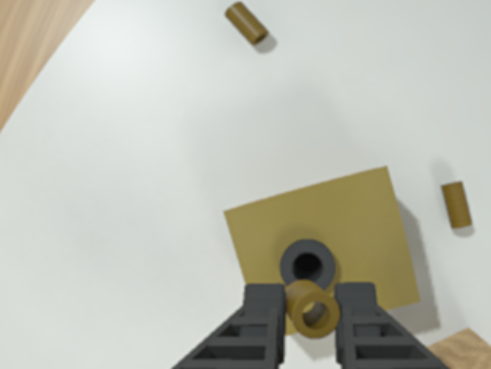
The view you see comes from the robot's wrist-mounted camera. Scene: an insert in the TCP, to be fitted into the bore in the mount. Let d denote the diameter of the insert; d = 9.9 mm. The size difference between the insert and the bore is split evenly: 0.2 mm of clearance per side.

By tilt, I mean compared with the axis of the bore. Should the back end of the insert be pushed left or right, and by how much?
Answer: Left, 9.1°
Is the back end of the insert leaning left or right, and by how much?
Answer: Right, 9.1°
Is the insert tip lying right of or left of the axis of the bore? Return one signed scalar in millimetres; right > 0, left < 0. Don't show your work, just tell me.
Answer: -1.1
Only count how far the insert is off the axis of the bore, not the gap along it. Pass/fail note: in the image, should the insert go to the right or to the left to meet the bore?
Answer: To the right
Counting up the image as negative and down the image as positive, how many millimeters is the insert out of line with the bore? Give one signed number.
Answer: +1.7 mm
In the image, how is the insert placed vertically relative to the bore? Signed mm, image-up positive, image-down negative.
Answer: -1.7 mm
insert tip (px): (302, 300)
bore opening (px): (307, 268)
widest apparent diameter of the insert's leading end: 41 px
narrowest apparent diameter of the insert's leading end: 40 px
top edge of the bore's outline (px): (308, 252)
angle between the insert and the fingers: 44.6 deg
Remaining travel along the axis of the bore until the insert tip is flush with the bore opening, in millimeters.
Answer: Can't tell exactly from nearly end-on: probably 34 to 50 mm. A look from the side would help.
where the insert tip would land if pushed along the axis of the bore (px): (304, 273)
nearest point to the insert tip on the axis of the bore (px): (307, 293)
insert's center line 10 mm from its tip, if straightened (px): (302, 309)
